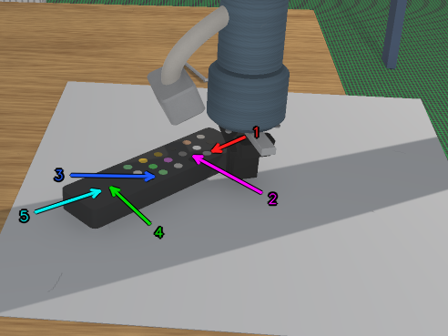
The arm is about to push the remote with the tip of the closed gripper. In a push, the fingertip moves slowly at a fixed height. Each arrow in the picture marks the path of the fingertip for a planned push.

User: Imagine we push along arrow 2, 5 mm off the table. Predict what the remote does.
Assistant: It slides, and turns counterclockwise by about 25° (seen from above).

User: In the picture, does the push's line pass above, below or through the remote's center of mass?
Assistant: Above it

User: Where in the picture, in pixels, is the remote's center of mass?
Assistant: [156, 174]
